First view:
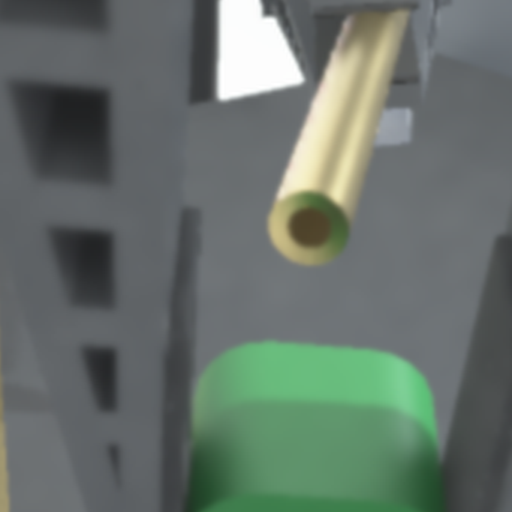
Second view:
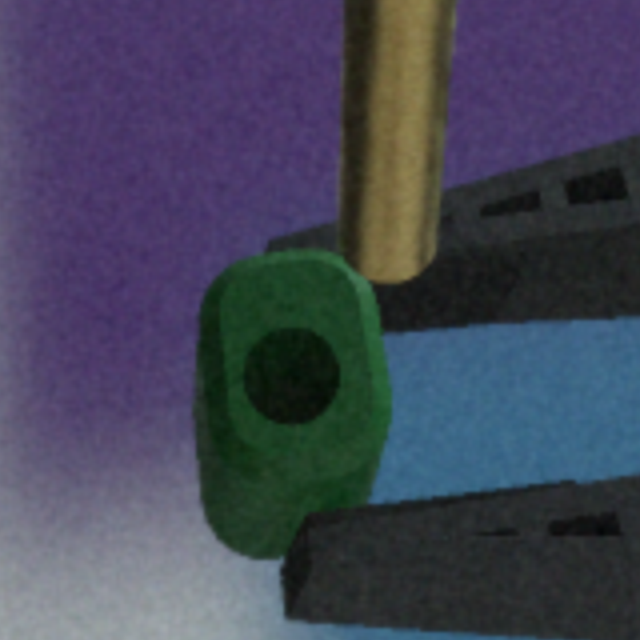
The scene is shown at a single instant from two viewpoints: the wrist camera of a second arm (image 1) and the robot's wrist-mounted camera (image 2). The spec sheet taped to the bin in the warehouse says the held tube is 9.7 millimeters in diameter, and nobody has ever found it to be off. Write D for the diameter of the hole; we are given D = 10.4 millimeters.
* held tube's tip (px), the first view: (309, 228)
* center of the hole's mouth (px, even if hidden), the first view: (290, 415)
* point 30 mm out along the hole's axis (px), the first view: (291, 271)
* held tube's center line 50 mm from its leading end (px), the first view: (356, 83)
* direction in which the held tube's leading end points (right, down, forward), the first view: [-0.13, 0.60, -0.79]
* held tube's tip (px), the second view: (387, 237)
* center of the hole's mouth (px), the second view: (291, 375)
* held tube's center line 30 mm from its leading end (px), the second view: (398, 35)
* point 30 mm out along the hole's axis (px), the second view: (312, 250)
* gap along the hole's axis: 27.3 mm
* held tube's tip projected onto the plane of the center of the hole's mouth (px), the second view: (361, 351)
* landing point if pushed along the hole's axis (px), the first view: (311, 357)

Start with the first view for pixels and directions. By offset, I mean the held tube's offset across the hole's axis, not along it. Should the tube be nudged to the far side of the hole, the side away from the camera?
Yes

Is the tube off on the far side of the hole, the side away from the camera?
No

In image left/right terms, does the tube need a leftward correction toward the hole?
Yes

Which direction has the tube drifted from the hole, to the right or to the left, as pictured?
It has drifted to the right.

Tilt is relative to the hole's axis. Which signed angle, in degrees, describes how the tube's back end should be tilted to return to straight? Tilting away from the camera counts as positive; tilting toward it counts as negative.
-4°

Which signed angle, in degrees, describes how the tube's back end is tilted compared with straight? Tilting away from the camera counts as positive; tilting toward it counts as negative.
+4°

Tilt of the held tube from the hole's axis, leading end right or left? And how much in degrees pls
left, 9 deg

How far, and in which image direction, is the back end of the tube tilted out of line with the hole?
9° to the right
